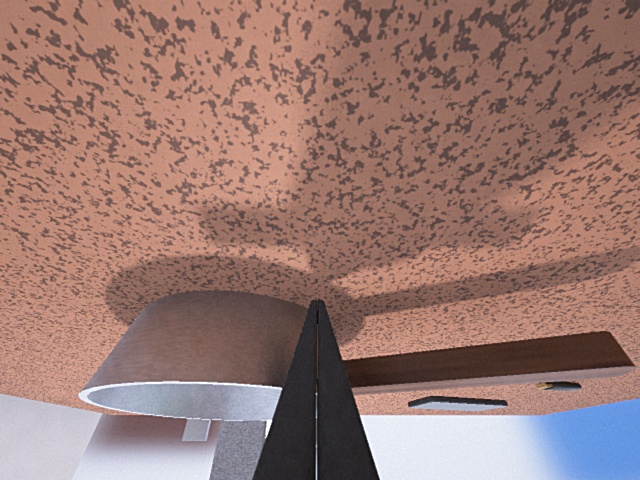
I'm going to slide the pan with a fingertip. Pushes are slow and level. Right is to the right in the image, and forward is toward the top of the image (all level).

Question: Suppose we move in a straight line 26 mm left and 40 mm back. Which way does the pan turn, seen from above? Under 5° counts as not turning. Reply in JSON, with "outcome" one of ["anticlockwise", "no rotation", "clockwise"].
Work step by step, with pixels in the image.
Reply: The push goes from (317, 302) to (276, 332).
In the image, it goes mostly left.
The center of mass is at (248, 356). Projected to the push's height, it's at (249, 347).
The push's line passes through the center of mass.
Pushing left, through the center of mass, slides it with almost no turn.
Answer: {"outcome": "no rotation"}

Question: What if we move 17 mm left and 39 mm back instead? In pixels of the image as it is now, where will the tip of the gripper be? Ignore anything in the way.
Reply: (291, 331)
